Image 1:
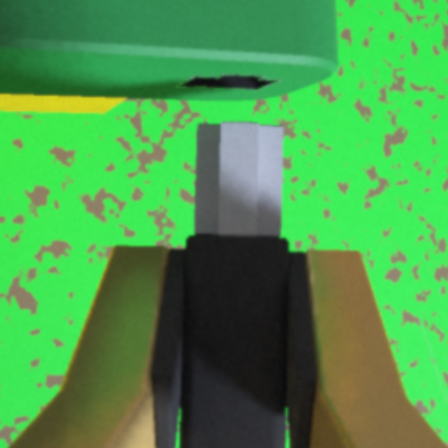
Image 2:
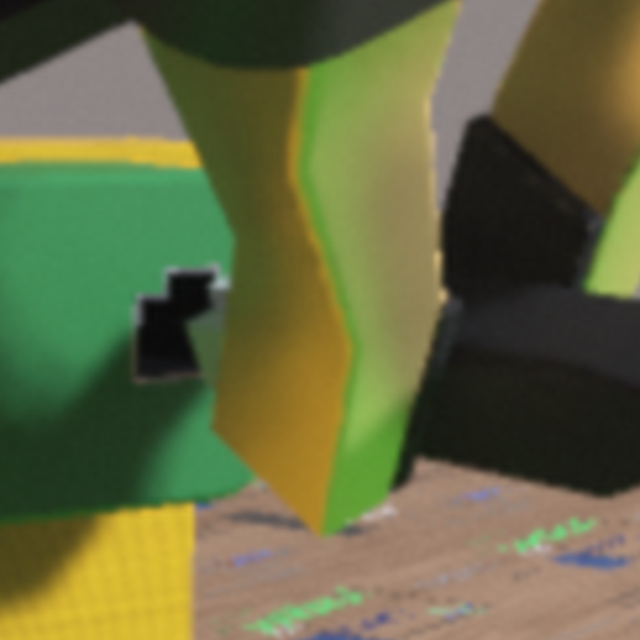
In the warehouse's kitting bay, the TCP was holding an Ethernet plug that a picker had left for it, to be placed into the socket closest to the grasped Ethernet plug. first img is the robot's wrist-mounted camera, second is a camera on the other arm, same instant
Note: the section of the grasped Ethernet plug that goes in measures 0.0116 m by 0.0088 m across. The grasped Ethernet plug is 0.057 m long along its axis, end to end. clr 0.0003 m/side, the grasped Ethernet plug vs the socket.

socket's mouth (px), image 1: (228, 83)
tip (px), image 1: (240, 127)
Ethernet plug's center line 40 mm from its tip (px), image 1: (233, 425)
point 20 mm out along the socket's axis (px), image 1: (233, 226)
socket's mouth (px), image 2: (190, 334)
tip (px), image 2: (244, 329)
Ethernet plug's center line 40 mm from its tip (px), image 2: (543, 383)
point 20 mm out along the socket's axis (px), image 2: (336, 359)
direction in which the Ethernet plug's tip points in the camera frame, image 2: [-0.62, -0.14, 0.78]
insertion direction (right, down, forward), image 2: [-0.66, -0.13, 0.74]
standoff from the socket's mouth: 6.3 mm
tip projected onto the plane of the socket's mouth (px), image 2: (199, 322)
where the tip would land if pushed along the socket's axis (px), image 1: (238, 82)

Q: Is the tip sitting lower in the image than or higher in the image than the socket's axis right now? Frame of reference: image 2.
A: higher

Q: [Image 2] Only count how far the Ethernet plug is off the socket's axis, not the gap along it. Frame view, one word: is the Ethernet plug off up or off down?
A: up

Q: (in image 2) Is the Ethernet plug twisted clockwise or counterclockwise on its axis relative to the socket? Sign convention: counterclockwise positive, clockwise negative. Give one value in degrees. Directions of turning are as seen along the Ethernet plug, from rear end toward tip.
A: +23

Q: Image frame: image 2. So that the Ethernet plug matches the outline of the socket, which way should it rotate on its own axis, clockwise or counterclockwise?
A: clockwise

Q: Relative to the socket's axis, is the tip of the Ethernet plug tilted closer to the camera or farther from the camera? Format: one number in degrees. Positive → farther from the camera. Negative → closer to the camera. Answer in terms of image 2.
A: +4

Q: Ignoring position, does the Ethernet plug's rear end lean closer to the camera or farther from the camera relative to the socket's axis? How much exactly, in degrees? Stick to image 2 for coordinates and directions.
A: closer, 4°

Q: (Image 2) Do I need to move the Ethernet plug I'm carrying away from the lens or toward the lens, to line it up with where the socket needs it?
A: I need to move it toward the lens.
